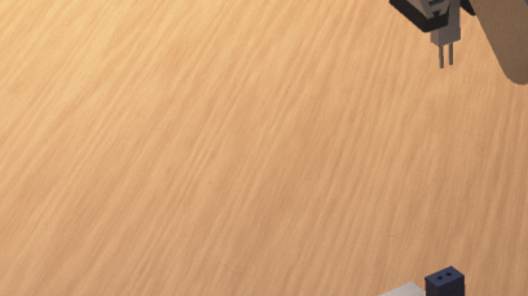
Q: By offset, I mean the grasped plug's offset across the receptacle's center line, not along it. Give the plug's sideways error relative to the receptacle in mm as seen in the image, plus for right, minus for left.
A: +4.0 mm
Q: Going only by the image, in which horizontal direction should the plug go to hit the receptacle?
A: Leftward
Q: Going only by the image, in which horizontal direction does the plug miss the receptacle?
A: Rightward
